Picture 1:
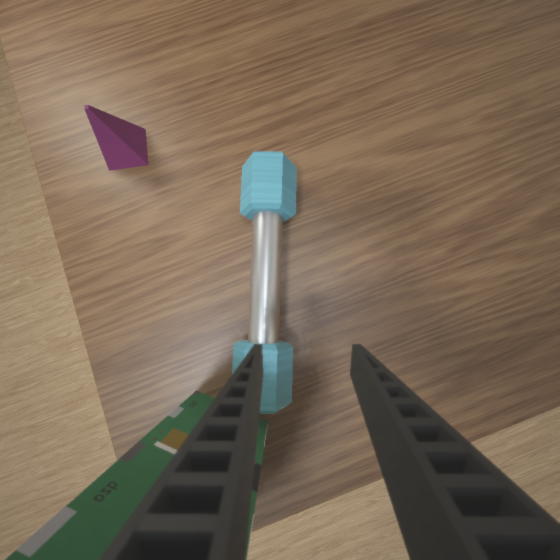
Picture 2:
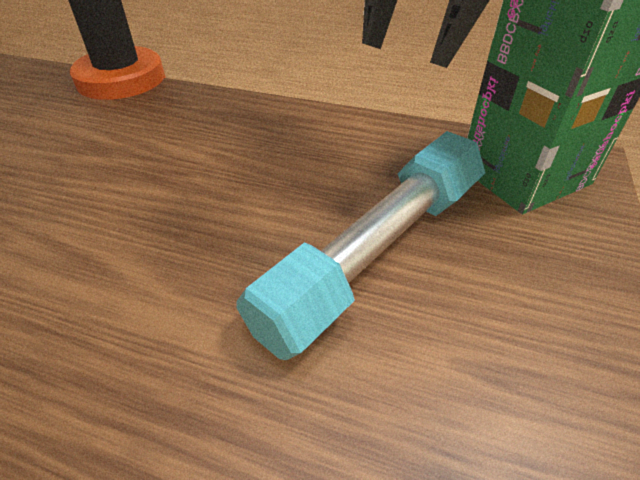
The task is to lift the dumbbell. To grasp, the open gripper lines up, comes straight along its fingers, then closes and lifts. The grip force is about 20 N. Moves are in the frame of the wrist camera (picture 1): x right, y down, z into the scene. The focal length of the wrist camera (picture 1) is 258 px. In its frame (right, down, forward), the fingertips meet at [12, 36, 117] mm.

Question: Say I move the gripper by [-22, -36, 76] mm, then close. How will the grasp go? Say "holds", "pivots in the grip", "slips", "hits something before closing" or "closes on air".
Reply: slips

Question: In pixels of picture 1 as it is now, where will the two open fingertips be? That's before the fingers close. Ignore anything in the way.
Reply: [240, 280] and [293, 280]

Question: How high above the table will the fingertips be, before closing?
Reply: 31 mm
